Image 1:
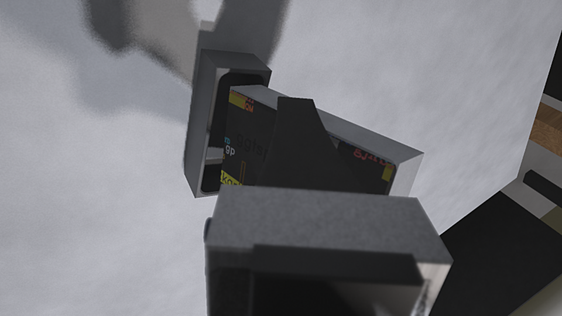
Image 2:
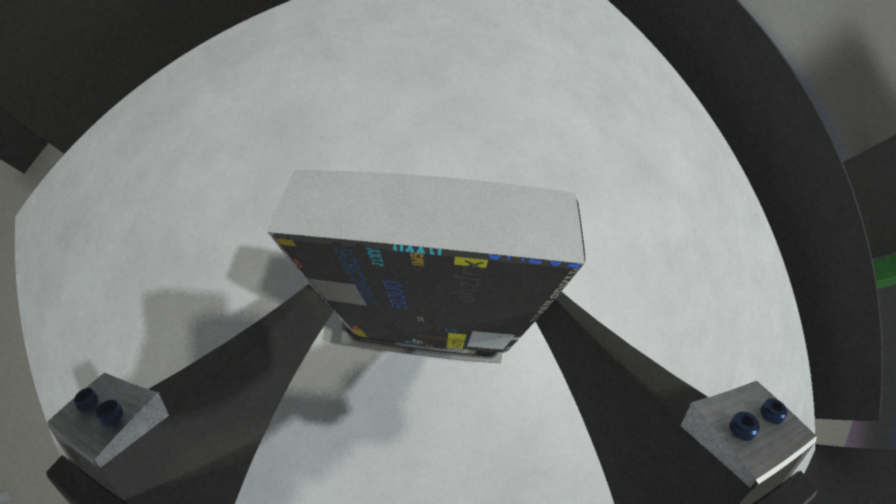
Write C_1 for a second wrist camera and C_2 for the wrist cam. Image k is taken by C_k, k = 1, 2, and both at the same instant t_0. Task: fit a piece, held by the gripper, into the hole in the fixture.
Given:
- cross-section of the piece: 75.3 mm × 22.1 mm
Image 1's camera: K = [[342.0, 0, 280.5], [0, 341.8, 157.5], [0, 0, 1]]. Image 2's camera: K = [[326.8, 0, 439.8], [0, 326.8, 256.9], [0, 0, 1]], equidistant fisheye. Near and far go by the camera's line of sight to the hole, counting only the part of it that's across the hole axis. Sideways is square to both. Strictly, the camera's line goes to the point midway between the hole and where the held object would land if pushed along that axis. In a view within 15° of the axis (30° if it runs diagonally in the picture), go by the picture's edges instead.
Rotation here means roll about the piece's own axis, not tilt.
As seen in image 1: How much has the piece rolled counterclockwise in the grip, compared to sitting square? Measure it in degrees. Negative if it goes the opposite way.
-7

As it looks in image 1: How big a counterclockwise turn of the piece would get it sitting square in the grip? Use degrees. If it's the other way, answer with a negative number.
7

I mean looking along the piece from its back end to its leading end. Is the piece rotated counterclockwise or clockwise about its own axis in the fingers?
Clockwise
